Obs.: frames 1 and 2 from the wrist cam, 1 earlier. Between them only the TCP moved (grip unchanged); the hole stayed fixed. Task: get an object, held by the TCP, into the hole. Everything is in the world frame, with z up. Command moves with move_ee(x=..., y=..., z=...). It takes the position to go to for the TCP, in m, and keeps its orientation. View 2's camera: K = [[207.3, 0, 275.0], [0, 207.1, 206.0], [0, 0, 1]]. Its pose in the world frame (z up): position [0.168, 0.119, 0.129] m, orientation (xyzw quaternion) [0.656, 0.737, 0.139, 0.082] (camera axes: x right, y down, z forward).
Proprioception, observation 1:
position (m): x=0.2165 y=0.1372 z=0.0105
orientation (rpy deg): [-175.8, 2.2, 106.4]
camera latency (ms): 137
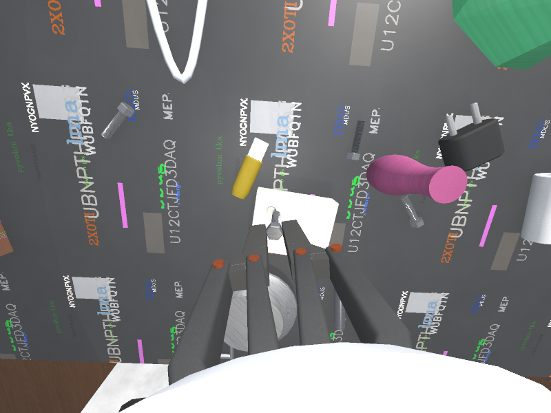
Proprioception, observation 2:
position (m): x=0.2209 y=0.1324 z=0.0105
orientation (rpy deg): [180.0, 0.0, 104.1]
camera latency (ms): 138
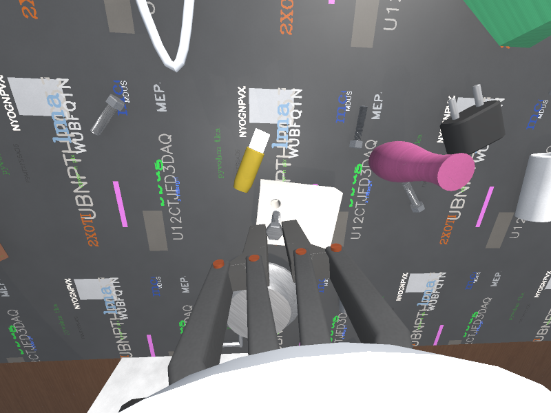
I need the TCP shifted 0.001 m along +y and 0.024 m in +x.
move_ee(x=0.2449, y=0.1334, z=0.0105)
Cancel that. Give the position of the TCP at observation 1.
x=0.2165 y=0.1372 z=0.0105
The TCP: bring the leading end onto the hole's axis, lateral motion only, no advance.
move_ee(x=0.2169, y=0.1320, z=0.0105)
